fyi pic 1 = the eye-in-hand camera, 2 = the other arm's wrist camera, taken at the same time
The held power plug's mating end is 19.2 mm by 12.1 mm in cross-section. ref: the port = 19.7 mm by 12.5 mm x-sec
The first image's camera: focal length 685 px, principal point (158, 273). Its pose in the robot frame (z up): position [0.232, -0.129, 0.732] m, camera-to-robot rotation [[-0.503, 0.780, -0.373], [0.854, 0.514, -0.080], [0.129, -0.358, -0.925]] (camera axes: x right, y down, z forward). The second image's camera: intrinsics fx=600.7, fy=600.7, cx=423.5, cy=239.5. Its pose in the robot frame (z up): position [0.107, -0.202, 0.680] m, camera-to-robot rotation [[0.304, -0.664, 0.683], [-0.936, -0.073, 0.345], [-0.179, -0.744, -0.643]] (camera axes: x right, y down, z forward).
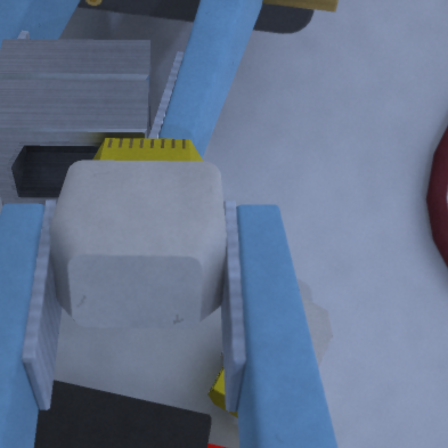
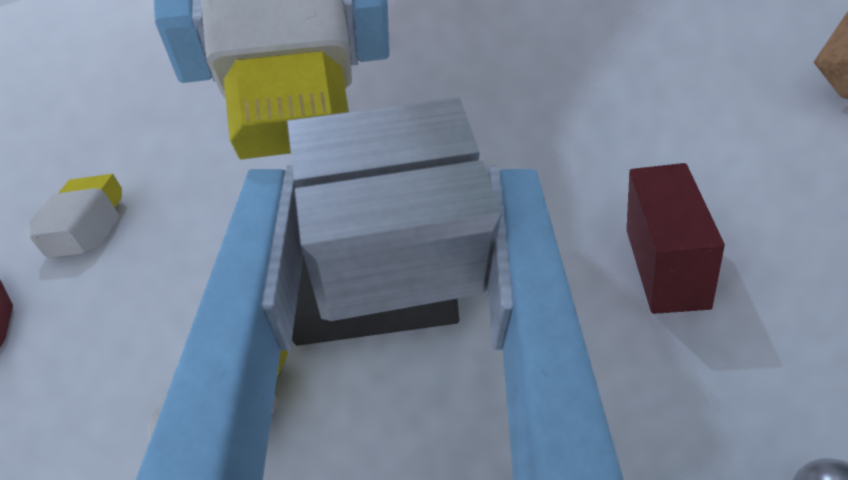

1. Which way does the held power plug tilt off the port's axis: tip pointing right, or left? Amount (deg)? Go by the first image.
right, 3°
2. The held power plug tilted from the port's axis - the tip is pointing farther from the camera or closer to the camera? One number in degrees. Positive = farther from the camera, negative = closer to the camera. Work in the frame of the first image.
+20
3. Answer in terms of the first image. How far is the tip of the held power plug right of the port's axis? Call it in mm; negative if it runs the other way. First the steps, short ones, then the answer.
Tip at (148, 172), port at (70, 172)
Gap along the axis ≈ 2.8 mm
Pushed straight in, it lands at (148, 160)
Its miss has a component of 77.1 px right
Scale that way ≈ 5.95 px/mm
Offset = 77.1 / 5.95 = 13.0 mm
=> +13.0
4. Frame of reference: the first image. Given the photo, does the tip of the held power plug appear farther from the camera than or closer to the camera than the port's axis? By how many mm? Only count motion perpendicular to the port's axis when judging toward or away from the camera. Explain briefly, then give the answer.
The first image: tip at (148, 172), port at (70, 172)
The second image: tip at (292, 137), port at (378, 151)
Let g be the gap along the axis, d the offset away from the first image's camera, and s the offset to the right in the first image
s ≈ 13.0 mm
In the first image it looks -1.9 mm out along the axis: 0.72 g + 0.69 d - 0.05 s = -1.9
In the second image it looks 5.2 mm out along the axis: 0.72 g - 0.7 d - 0.01 s = 5.2
Solving: g = 2.8 mm, d = -4.7 mm
=> closer, 4.7 mm
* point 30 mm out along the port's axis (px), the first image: (50, 322)
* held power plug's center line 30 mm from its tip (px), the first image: (137, 274)
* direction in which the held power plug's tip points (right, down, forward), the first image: [0.03, -0.56, 0.83]
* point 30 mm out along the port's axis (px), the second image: (353, 42)
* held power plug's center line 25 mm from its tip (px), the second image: (275, 7)
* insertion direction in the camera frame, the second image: [0.20, 0.79, -0.58]
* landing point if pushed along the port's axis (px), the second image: (293, 149)
